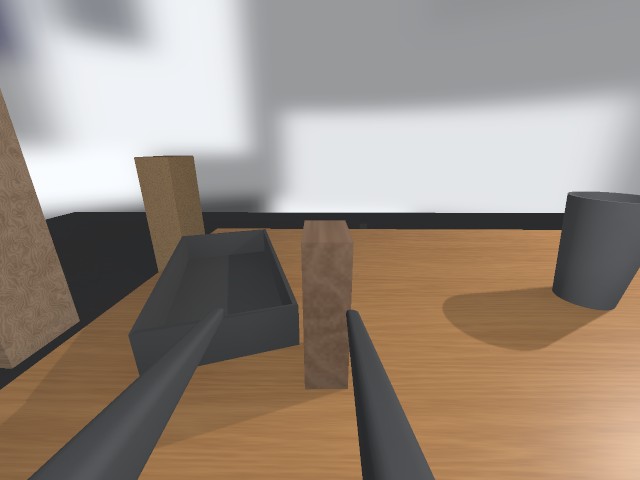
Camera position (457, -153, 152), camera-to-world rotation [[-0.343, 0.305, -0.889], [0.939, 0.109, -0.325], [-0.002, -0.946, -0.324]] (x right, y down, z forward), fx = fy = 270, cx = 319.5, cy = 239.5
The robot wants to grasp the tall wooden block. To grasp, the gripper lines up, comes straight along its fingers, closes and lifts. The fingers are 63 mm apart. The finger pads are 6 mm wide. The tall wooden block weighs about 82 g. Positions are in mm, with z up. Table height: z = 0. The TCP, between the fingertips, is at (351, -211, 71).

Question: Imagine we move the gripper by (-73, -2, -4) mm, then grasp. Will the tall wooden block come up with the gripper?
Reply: Yes

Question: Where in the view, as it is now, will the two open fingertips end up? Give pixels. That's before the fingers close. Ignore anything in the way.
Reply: (285, 264) and (367, 264)

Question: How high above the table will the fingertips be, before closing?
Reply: 68 mm
